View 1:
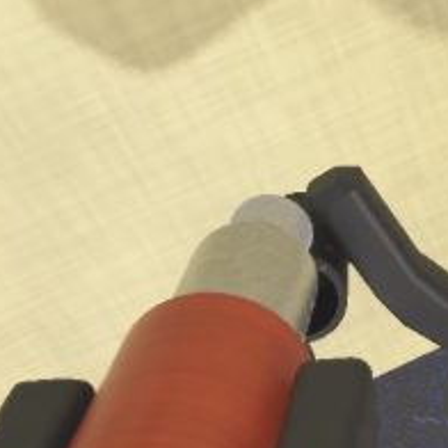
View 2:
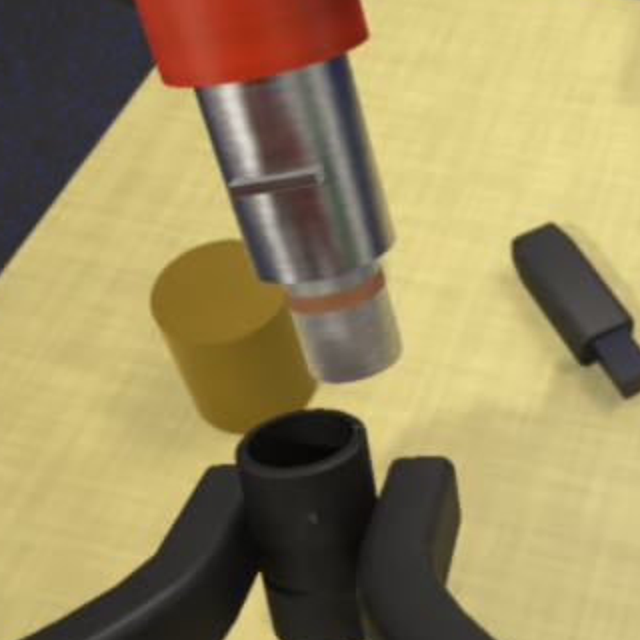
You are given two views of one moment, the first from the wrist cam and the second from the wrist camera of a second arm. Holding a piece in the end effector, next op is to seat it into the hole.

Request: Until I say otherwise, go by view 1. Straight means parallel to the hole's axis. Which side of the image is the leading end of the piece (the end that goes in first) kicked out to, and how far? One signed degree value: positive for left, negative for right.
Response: -5°
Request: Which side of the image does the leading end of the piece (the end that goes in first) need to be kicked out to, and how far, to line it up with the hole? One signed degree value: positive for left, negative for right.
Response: 5°
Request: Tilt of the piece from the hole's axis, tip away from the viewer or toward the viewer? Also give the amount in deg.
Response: 4° toward
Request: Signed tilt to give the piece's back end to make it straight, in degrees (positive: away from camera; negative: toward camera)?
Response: -4°
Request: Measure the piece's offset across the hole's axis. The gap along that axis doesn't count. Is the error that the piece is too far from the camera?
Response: No
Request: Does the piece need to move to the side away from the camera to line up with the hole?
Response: Yes
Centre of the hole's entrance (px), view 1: (296, 300)
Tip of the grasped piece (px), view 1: (271, 229)
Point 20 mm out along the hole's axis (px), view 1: (288, 373)
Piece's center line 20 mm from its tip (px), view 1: (243, 306)
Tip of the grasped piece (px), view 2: (357, 361)
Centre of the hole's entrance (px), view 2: (300, 439)
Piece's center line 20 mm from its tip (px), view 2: (309, 197)
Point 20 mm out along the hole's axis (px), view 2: (267, 266)
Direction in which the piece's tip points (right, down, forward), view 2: [0.17, 0.90, 0.41]
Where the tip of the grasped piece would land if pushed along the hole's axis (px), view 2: (361, 384)
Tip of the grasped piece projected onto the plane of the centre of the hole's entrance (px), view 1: (273, 220)
